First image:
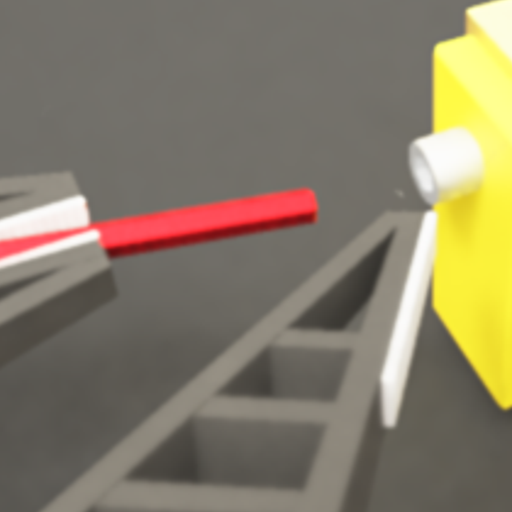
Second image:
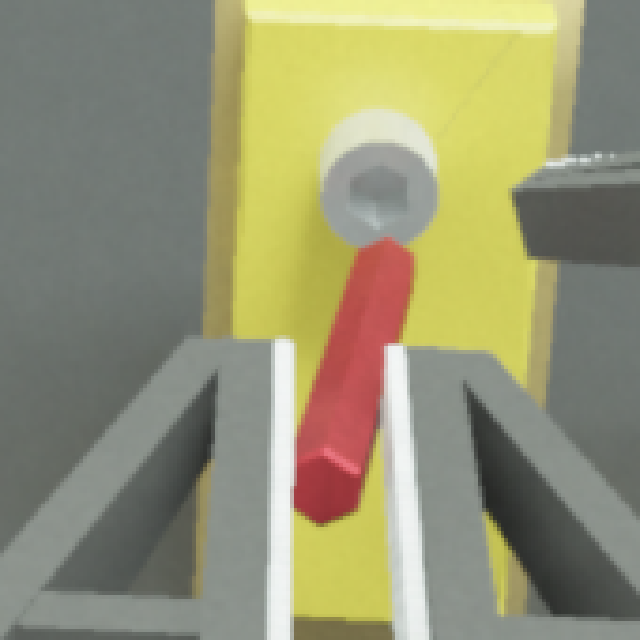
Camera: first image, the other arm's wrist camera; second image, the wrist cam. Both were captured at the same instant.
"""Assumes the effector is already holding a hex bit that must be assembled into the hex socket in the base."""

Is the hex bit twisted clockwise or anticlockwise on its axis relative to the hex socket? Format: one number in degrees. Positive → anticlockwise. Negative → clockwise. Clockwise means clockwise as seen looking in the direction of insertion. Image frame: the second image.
0
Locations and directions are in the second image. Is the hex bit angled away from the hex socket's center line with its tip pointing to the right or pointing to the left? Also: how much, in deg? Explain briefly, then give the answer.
Tip at [386, 267]
30 mm back along its center line: [330, 460]
If it were straight, that would be at [406, 521]
The difference has a component of 71.2 px to the left
At about 21.66 px/mm, that's 71.2 / 21.66 = 3.3 mm
Its back end leans asin(3.3 / 30) = 6° that way, so its tip points to the right
Answer: 6 deg right
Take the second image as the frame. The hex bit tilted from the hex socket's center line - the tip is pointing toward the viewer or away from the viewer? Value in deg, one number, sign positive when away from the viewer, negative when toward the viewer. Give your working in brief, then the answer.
Tip at [386, 267]
30 mm back along its center line: [330, 460]
If it were straight, that would be at [406, 521]
The difference has a component of 62.2 px toward the viewer
At about 19.12 px/mm, that's 62.2 / 19.12 = 3.3 mm
Its back end leans asin(3.3 / 30) = 6° that way, so its tip points away from the viewer
Answer: +6
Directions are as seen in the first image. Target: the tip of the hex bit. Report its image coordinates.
[312, 205]
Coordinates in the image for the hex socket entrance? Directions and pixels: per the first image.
[423, 173]
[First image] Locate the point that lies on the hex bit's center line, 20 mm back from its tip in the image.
[120, 238]
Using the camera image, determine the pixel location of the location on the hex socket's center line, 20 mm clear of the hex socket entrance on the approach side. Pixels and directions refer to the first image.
[254, 230]
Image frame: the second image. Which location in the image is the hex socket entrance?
[379, 196]
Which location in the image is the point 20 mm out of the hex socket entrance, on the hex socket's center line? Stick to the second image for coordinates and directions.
[390, 328]
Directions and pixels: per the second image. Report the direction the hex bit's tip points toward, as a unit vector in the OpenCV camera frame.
[0.18, -0.28, 0.94]
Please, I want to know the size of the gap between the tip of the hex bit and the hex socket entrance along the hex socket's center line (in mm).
13.3
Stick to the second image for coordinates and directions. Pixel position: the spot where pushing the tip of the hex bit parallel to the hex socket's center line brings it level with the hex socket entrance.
[379, 184]
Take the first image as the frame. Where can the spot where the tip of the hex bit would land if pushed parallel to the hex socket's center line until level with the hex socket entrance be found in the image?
[423, 168]
